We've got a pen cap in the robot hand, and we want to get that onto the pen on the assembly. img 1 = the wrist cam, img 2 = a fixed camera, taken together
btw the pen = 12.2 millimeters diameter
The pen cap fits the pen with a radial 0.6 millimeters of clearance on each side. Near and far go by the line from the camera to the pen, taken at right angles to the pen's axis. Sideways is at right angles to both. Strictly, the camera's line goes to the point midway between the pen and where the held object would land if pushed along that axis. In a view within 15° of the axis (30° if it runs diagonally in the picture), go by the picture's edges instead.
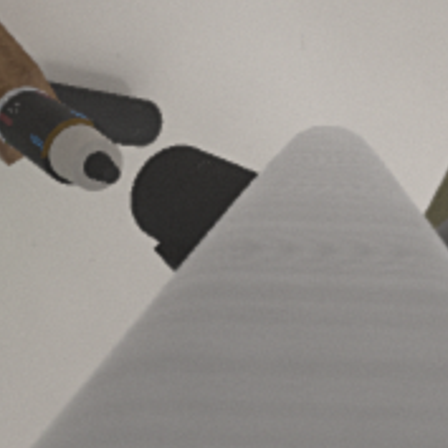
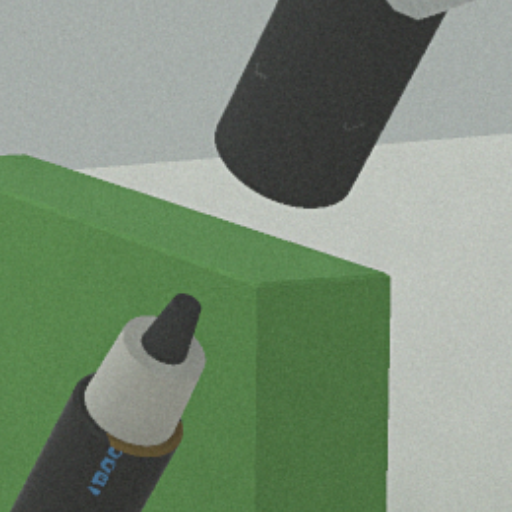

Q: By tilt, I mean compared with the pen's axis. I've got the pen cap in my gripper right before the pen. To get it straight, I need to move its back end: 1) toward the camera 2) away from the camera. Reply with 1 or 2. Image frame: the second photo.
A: 2
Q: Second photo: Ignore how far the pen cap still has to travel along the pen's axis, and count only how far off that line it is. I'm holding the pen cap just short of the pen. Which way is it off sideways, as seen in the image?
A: Right.
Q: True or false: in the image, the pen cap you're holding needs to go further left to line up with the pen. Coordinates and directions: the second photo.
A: True
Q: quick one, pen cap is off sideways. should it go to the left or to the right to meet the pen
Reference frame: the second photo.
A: to the left
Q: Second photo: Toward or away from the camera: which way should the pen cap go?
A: Away from the camera
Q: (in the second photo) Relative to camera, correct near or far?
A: Far
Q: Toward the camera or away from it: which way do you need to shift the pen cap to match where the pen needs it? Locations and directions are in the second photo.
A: Away
